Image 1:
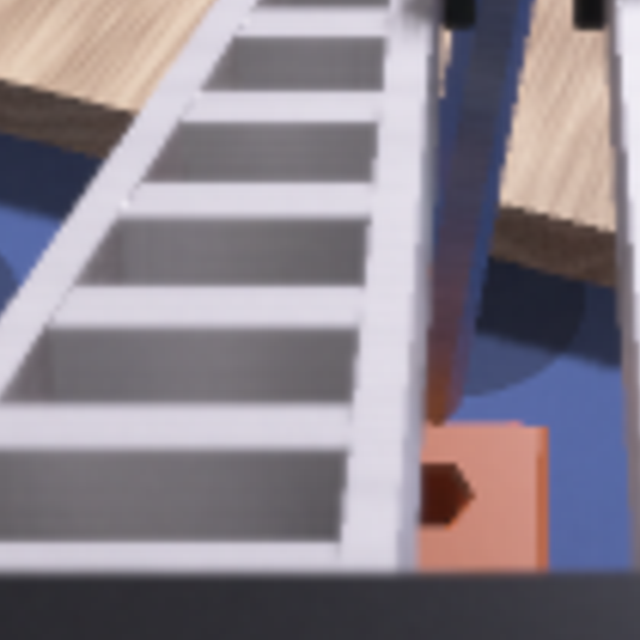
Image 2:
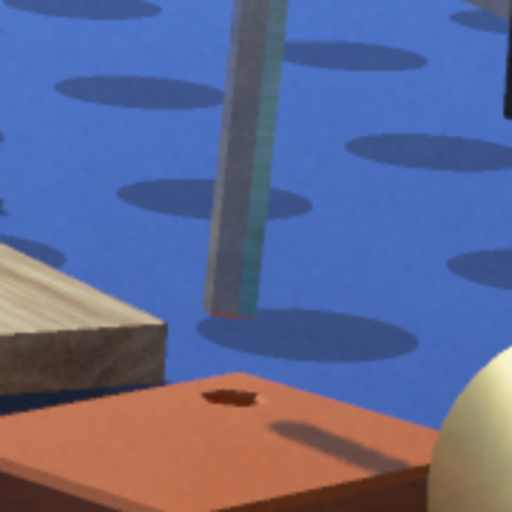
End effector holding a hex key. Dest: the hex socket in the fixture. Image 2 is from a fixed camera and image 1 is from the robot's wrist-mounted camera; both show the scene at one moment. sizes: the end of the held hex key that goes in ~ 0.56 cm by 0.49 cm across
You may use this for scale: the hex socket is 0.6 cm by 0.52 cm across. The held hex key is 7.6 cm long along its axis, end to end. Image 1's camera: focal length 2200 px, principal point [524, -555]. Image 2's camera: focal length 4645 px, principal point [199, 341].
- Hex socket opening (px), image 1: [430, 494]
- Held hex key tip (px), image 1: [424, 404]
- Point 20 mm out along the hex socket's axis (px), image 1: [436, 298]
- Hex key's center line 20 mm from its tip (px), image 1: [462, 192]
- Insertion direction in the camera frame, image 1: [-0.04, 0.92, 0.38]
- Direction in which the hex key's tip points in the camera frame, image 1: [-0.16, 0.94, 0.32]
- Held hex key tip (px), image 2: [229, 315]
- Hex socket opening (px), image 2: [234, 397]
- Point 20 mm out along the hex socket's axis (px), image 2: [247, 206]
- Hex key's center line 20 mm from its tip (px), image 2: [249, 119]
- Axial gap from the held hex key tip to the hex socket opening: 8.6 mm
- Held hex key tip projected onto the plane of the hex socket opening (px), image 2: [223, 397]
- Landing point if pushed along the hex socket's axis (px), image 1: [422, 485]
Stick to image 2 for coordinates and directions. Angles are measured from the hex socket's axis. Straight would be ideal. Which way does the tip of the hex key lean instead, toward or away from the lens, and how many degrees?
Toward the lens, 7°
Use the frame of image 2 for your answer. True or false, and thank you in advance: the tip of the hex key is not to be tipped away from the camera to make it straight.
False
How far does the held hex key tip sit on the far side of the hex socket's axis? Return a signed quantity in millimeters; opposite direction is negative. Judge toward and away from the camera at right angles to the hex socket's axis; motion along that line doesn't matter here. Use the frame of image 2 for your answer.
0.1
